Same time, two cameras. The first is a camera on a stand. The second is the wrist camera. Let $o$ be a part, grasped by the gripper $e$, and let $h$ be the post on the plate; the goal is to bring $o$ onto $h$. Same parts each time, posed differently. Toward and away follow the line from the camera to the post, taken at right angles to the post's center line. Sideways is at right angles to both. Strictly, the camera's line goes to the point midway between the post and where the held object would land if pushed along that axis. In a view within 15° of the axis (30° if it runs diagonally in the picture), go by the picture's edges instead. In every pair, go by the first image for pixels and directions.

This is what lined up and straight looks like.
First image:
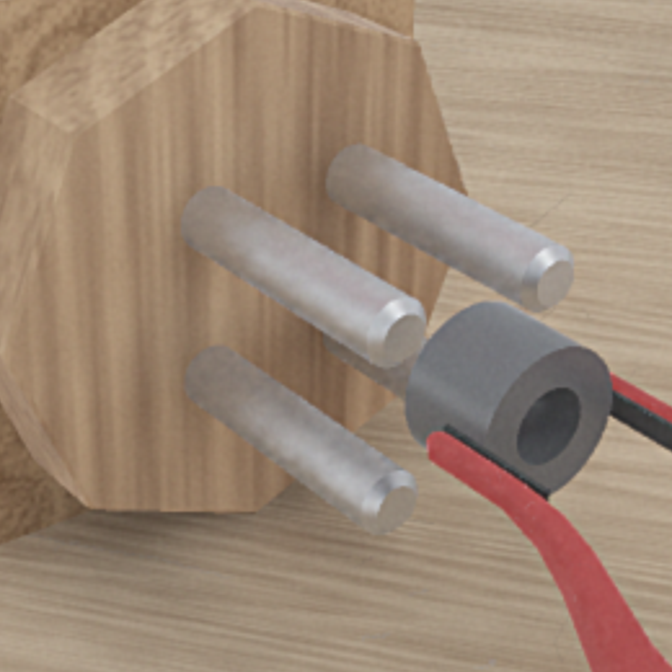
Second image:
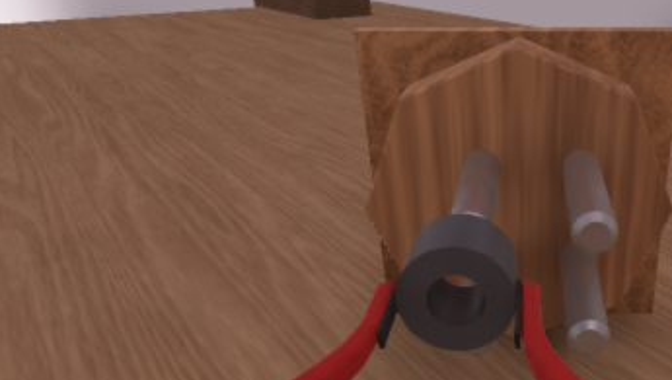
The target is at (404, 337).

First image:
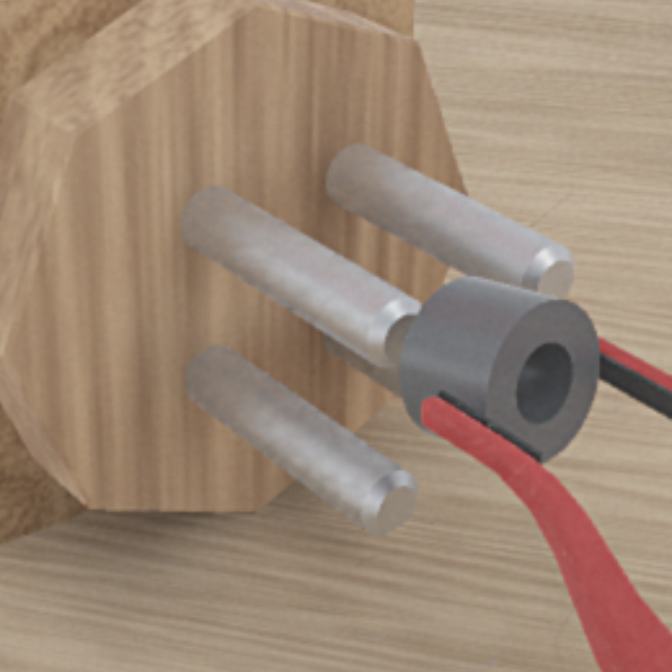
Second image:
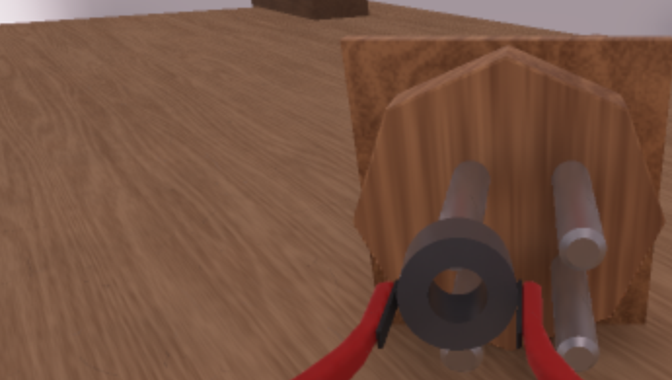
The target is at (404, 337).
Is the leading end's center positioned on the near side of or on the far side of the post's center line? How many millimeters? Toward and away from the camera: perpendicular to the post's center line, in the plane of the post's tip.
far side, 1.3 mm

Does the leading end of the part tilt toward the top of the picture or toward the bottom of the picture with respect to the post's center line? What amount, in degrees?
down, 11°
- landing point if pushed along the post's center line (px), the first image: (414, 331)
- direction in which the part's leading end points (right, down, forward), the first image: [-0.63, -0.23, 0.74]

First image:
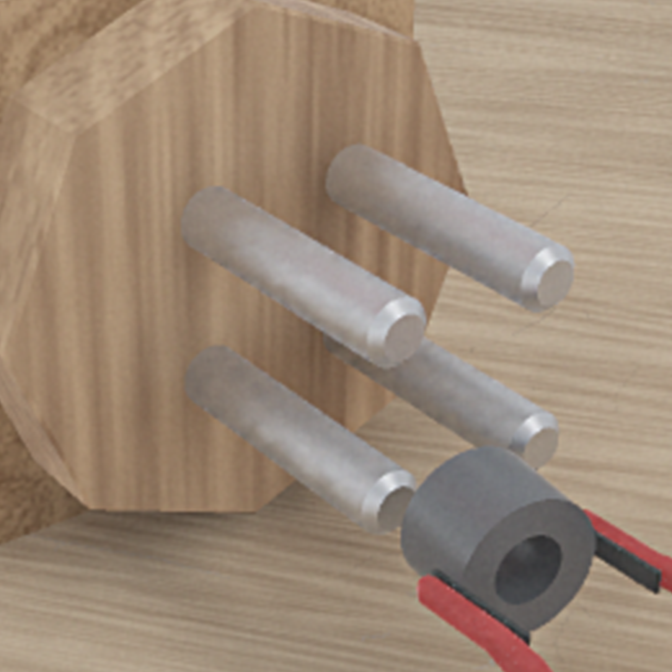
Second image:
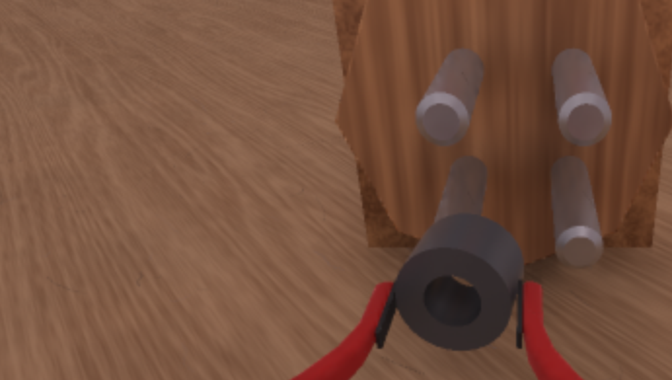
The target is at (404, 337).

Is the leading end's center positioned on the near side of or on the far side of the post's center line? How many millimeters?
far side, 25.8 mm

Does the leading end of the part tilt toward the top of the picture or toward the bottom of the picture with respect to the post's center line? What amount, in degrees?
up, 5°
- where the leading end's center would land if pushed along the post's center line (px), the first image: (425, 485)
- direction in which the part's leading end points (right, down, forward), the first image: [-0.44, -0.43, 0.79]

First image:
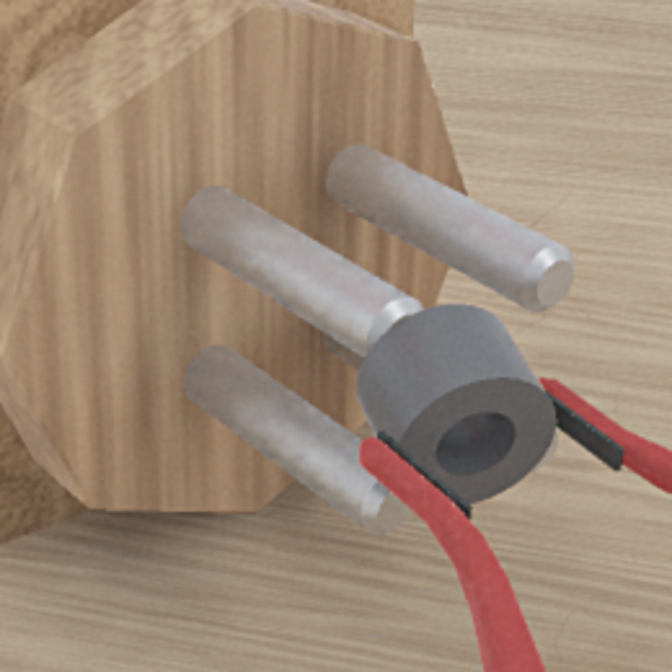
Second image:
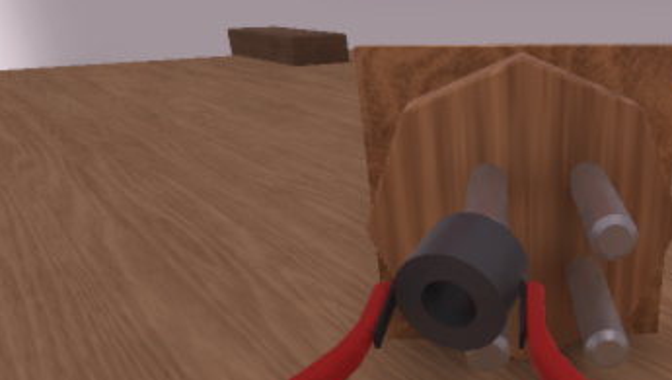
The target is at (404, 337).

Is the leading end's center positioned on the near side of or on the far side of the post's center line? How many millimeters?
near side, 0.7 mm

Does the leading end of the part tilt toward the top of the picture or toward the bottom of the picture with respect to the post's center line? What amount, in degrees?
up, 21°
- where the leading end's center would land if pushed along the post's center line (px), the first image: (396, 345)
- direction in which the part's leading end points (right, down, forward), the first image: [-0.26, -0.63, 0.73]

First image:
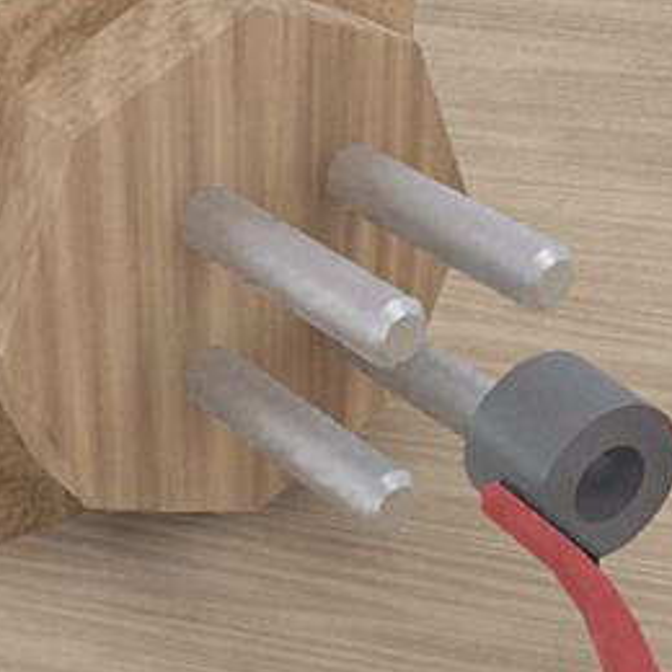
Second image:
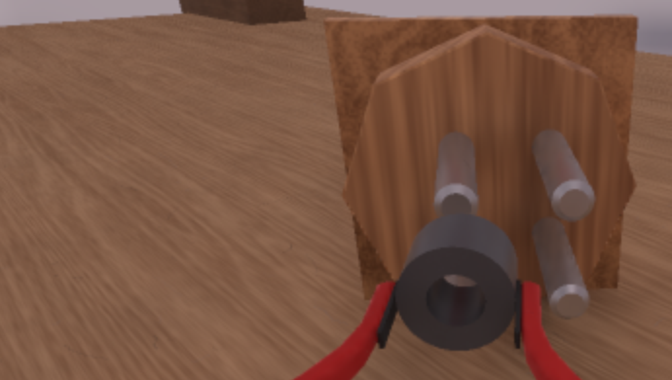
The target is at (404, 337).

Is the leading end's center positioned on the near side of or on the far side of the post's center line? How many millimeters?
far side, 3.2 mm

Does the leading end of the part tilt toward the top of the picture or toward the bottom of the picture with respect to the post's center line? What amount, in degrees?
up, 4°
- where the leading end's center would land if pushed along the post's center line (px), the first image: (411, 351)
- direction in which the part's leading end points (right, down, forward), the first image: [-0.48, -0.44, 0.76]

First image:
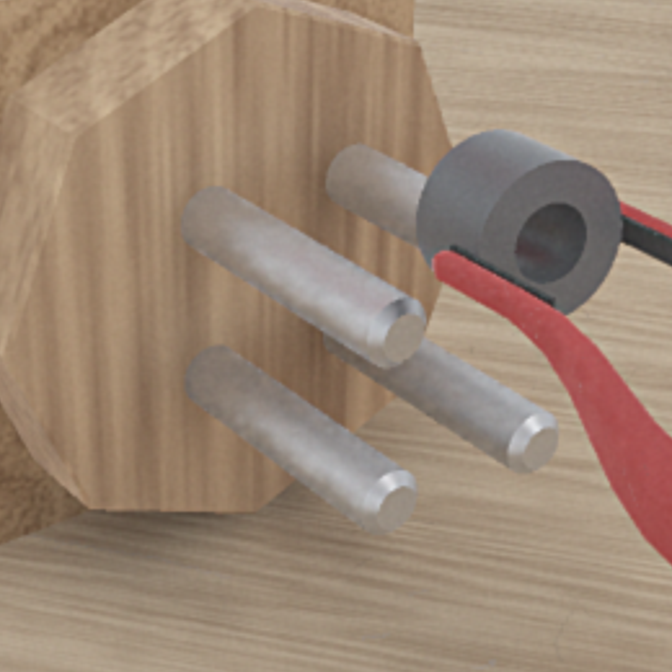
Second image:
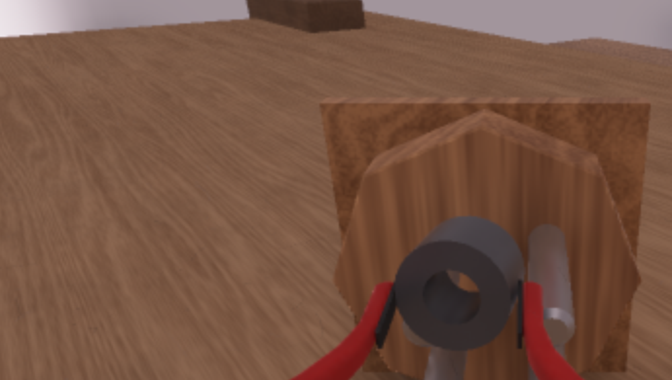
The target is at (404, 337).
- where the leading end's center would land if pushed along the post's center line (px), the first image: (474, 203)
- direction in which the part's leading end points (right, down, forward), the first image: [-0.42, -0.36, 0.83]
